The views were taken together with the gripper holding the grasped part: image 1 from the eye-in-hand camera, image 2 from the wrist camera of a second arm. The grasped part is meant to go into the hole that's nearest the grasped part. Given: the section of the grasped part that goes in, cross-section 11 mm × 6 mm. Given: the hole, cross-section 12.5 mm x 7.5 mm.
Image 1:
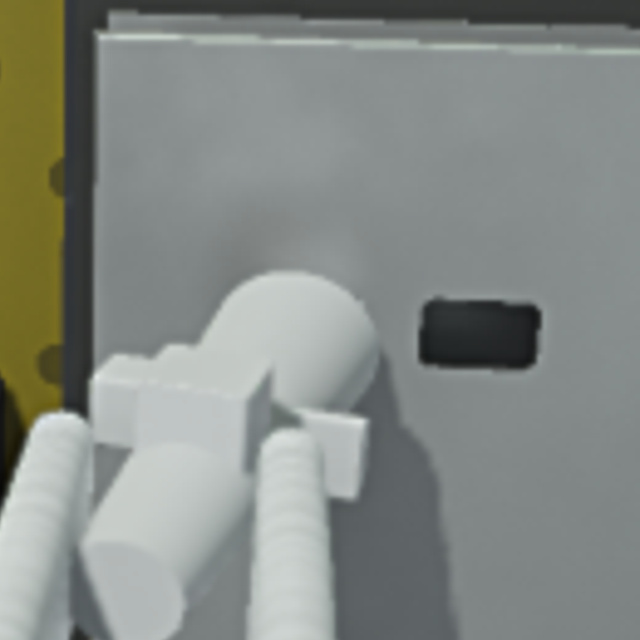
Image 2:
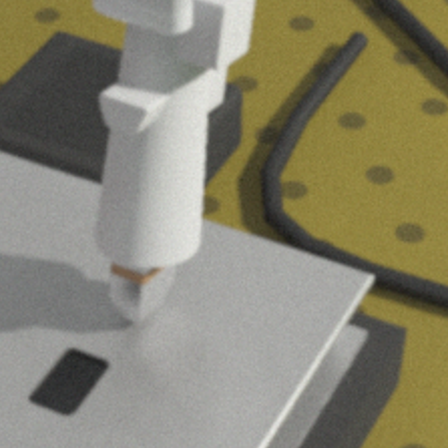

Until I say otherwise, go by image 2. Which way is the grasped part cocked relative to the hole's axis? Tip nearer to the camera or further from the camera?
Nearer
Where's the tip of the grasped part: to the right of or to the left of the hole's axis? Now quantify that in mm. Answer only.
Right, 11 mm
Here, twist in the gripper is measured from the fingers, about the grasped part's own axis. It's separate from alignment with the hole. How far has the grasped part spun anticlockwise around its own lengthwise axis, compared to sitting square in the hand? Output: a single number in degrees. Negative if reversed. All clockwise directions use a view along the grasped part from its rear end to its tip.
0.0
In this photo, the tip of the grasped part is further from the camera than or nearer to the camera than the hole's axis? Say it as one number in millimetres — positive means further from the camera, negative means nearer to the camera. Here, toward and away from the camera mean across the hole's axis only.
+13
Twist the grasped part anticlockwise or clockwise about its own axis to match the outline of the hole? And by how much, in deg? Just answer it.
Anticlockwise, 1.7°
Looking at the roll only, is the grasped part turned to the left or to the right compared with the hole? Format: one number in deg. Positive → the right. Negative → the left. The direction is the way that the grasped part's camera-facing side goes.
-1.7
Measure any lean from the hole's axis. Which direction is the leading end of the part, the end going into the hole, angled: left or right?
left
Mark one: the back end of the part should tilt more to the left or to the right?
left
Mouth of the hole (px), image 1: (479, 335)
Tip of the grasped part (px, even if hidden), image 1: (320, 308)
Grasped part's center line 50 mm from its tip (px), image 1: (194, 489)
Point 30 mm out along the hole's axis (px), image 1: (516, 444)
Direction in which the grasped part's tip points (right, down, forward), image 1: [0.30, -0.30, 0.90]
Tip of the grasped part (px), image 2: (139, 310)
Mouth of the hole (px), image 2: (69, 381)
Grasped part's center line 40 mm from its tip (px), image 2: (165, 68)
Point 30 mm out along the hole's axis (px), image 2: (55, 229)
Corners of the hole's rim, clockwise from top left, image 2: (68, 346), (111, 362), (70, 416), (26, 399)
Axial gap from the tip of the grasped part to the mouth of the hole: 1 mm
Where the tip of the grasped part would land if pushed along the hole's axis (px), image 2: (139, 314)
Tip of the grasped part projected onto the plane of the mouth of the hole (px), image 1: (320, 306)
